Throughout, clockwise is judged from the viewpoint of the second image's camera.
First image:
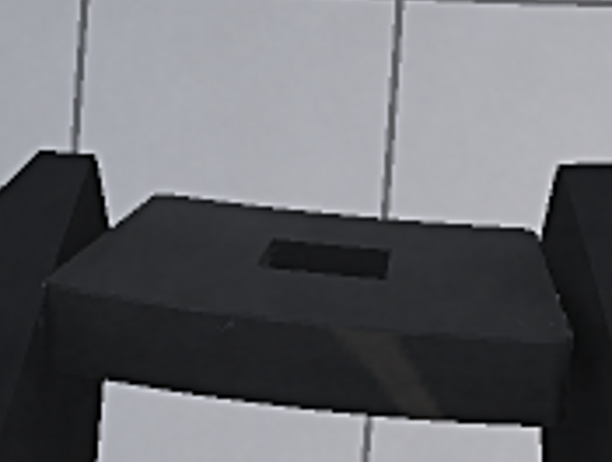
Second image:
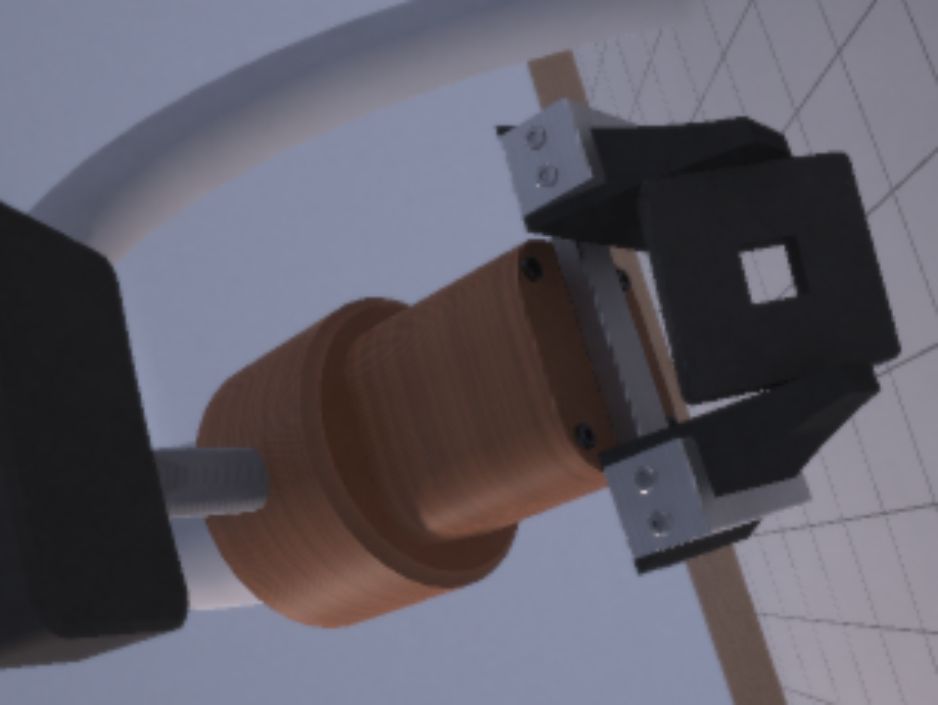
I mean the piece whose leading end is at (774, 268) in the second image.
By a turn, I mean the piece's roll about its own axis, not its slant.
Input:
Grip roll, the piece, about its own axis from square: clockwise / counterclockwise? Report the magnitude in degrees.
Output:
5° clockwise
